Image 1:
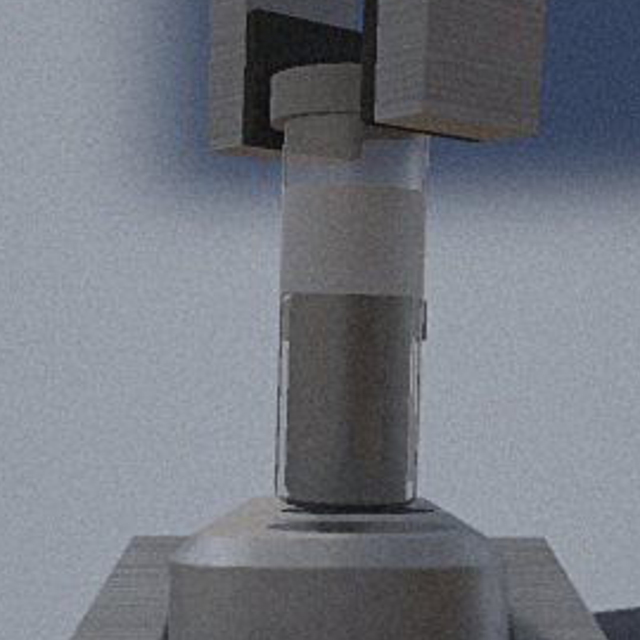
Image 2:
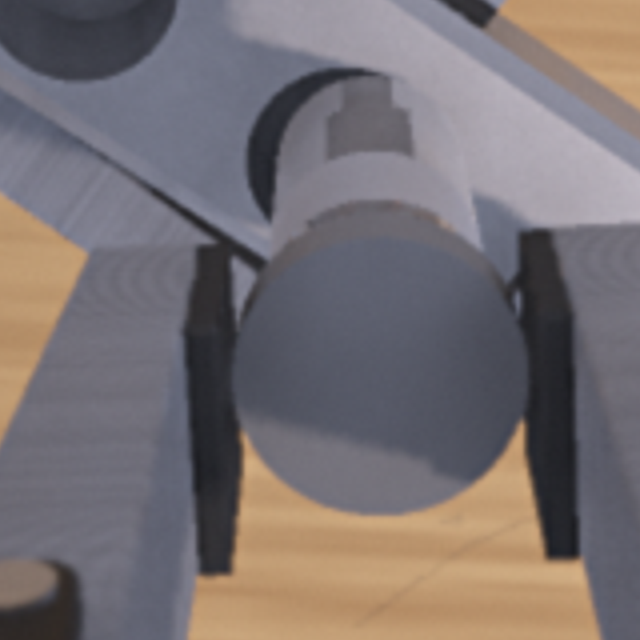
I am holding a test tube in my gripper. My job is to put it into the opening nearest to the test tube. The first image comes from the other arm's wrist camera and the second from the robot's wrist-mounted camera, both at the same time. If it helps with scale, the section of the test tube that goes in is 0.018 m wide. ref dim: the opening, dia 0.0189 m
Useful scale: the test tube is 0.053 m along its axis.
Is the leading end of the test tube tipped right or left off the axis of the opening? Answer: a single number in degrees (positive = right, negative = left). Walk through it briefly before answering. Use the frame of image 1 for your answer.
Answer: Leading end at x=345, y=501
50 mm back along its center line: x=357, y=102
If it were straight, that would be at x=344, y=110
The difference has a component of 12.1 px right
At about 7.88 px/mm, that's 12.1 / 7.88 = 1.5 mm
Its back end leans asin(1.5 / 50) = 2° that way, so its leading end points left
Answer: -2
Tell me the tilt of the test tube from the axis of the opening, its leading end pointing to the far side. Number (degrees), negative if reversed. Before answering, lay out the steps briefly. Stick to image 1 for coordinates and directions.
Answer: If it were straight, the test tube would be seen about 87° from end-on
It's seen about 82° from end-on
Its back end leans 87 - 82 = 5° to the near side, so its leading end points to the far side
Answer: 5
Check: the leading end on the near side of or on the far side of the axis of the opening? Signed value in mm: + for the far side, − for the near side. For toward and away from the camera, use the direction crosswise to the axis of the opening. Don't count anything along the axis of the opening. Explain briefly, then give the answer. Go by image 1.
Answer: Image 1: leading end at x=345, y=501, opening at x=357, y=510
Image 2: leading end at x=370, y=163, opening at x=341, y=160
Let g be the gap along the axis, d the offset away from image 1's camera, and s the offset to the right in image 1
s ≈ -1.6 mm
In image 1 it looks 1.0 mm out along the axis: 1.0 g + 0.05 d = 1.0
In image 2 it looks 1.1 mm out along the axis: 0.33 g + 0.74 d + 0.59 s = 1.1
Solving: g = 0.9 mm, d = 2.4 mm
Answer: 2.4
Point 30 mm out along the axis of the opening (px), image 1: x=357, y=269
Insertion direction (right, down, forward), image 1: [0.00, 1.00, -0.09]
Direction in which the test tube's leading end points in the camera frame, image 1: [-0.03, 1.00, 0.00]
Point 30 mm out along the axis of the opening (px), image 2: x=374, y=275
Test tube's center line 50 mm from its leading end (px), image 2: x=379, y=364
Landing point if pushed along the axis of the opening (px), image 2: x=369, y=159
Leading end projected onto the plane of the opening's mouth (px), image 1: x=345, y=509
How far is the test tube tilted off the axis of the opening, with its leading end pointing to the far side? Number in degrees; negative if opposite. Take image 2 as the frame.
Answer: 3
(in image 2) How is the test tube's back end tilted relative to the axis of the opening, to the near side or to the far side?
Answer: Near side
